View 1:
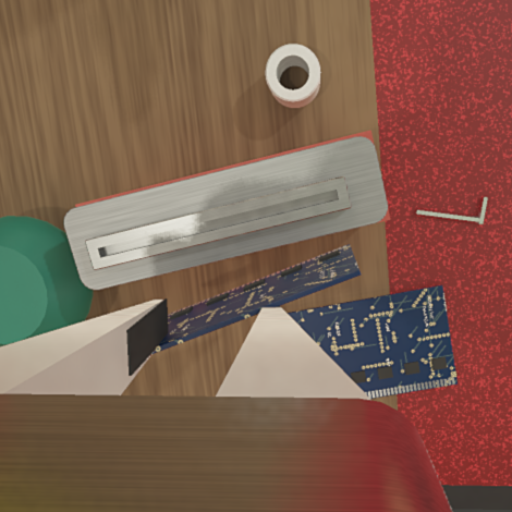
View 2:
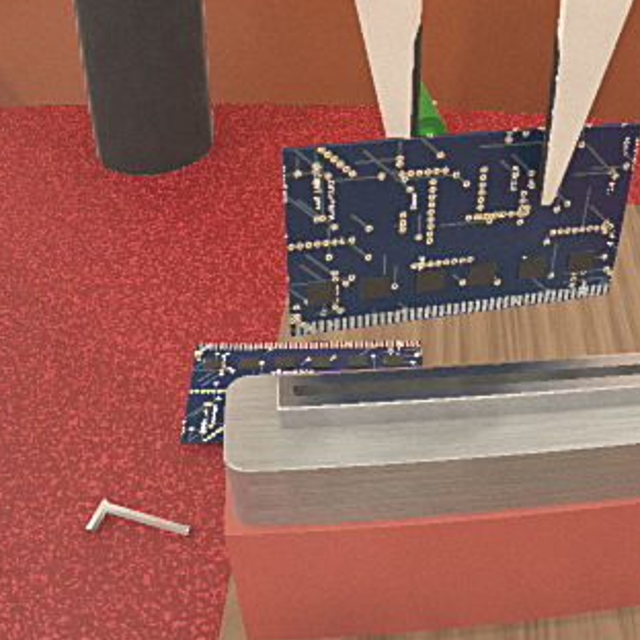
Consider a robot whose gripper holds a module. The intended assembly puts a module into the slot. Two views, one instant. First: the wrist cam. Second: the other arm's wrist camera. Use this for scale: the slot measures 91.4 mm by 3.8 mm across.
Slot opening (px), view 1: (216, 224)
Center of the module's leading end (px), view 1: (238, 289)
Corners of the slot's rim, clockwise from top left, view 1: (97, 248), (336, 189), (338, 199), (100, 257)
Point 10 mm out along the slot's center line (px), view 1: (211, 226)
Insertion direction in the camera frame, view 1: [0.04, -0.18, 0.98]
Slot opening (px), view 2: (480, 380)
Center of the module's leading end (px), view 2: (456, 313)
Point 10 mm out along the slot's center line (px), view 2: (483, 349)
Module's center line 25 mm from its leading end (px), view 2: (464, 234)
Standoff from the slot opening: 1 mm
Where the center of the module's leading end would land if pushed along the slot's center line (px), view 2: (456, 315)
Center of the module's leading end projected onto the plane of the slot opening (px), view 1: (238, 288)

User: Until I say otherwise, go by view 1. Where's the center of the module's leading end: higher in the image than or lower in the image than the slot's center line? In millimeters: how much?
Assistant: 24 mm lower

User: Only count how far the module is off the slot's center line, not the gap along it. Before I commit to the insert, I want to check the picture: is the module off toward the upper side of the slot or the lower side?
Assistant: It's off toward the lower side in the picture.

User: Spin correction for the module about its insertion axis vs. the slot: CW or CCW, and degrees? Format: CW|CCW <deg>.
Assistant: CW 8

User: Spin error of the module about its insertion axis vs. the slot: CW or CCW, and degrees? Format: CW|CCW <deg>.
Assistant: CCW 8

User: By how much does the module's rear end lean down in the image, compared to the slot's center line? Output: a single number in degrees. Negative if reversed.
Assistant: 1

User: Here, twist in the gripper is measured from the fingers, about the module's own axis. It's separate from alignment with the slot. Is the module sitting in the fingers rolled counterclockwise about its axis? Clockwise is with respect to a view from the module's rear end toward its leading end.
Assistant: Yes

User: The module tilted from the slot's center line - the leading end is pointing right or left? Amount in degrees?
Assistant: 0 degrees

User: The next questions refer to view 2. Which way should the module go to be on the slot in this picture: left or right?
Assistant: right

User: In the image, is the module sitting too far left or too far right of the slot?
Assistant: Left

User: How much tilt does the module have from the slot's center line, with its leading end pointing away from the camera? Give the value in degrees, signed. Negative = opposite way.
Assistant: -1
